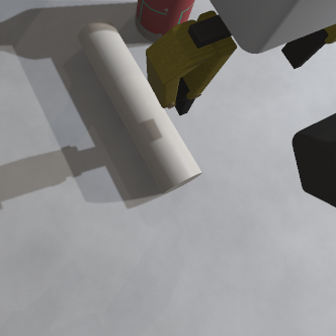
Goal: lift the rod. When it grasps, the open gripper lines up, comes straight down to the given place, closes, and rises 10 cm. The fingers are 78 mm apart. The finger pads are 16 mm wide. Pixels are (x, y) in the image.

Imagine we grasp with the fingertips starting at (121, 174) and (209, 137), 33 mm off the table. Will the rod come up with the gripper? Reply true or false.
false
